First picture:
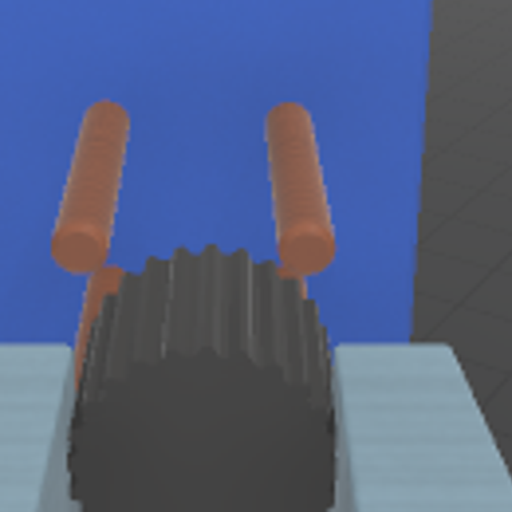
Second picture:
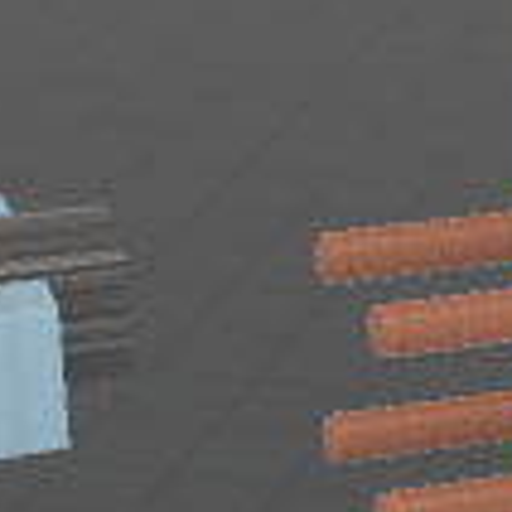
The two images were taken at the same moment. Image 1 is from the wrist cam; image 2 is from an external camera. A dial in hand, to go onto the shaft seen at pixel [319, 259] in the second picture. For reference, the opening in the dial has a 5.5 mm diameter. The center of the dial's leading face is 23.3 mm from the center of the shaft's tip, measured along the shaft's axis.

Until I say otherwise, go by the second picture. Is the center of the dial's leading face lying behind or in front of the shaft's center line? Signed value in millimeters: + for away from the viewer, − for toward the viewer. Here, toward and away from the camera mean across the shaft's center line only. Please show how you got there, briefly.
The second picture: leading end at (116, 292), shaft at (319, 259)
The first picture: leading end at (208, 353), shaft at (79, 251)
Let g be the gap along the axis, d the offset away from the second picture's camera, and s the offset downward in the second picture
s ≈ 0.8 mm
In the second picture it looks 20.0 mm out along the axis: 0.97 g + 0.22 d = 20.0
In the first picture it looks 10.4 mm across the axis (right is positive): -0.83 d + 0.57 s = 10.4
Solving: g = 23.3 mm, d = -12.0 mm
Answer: -12.0

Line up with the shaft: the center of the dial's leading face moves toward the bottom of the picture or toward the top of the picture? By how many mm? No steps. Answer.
up, 0.8 mm

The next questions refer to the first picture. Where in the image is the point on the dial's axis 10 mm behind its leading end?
(205, 435)

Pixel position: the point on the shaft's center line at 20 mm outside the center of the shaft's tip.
(53, 374)

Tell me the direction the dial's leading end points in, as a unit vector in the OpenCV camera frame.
[0.00, -0.33, 0.94]

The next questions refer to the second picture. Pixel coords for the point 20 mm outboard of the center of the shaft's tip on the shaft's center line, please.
(127, 282)

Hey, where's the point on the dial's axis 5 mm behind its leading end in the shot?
(65, 298)

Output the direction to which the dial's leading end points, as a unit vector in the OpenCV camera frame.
[0.95, -0.15, 0.27]

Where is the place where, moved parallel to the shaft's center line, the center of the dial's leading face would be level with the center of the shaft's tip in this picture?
(347, 264)

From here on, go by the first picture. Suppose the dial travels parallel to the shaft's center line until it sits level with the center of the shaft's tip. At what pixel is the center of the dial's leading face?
(209, 213)

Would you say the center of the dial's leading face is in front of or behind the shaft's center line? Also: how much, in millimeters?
in front, 5.1 mm

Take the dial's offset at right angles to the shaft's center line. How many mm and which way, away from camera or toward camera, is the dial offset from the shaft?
5.1 mm toward the camera.
